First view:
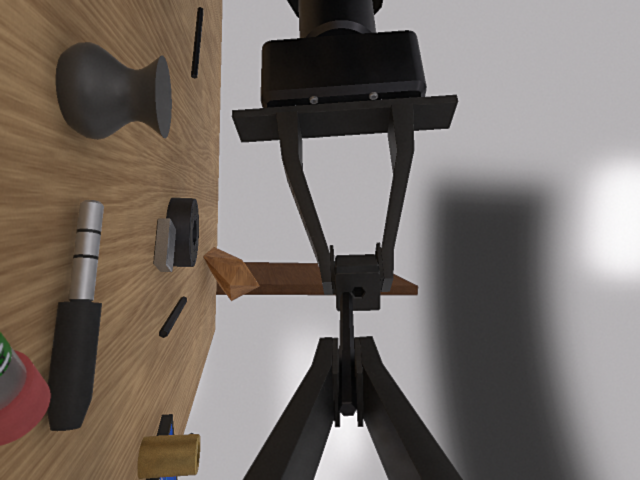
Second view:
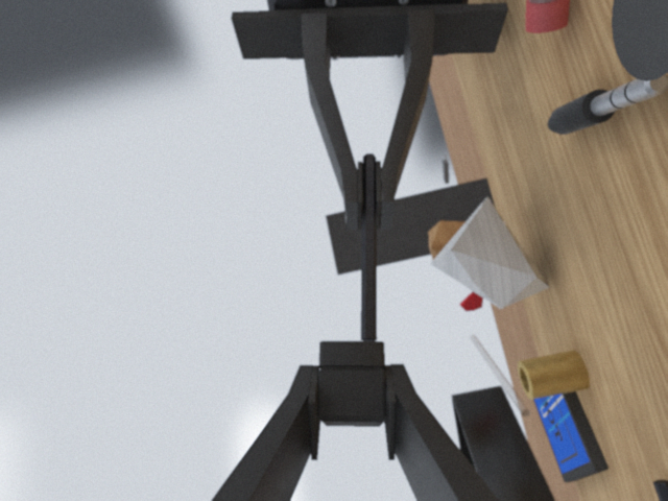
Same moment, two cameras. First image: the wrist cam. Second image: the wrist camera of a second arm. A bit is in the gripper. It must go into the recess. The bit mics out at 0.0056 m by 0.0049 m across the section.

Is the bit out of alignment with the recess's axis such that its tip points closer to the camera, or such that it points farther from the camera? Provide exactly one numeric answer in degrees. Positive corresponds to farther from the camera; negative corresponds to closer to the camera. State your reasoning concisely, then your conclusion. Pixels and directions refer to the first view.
If it were straight, the bit would be seen about 28° from end-on
It's seen about 25° from end-on
Its back end leans 28 - 25 = 3° closer to the camera, so its tip points farther from the camera
So: +3
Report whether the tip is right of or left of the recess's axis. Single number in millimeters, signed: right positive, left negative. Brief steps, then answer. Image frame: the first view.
Tip at (346, 296), recess at (358, 292)
Gap along the axis ≈ 2.7 mm
Pushed straight in, it lands at (346, 293)
Its miss has a component of 12.0 px left
Scale that way ≈ 2.16 px/mm
Offset = 12.0 / 2.16 = 5.6 mm
So: -5.6
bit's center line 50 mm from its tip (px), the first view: (347, 359)
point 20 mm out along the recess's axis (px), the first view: (360, 314)
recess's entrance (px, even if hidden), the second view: (352, 348)
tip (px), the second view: (368, 340)
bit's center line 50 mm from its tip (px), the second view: (369, 211)
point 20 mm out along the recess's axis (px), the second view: (352, 292)
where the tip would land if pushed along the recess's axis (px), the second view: (368, 348)
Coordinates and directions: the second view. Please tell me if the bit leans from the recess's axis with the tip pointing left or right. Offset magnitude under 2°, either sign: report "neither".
neither
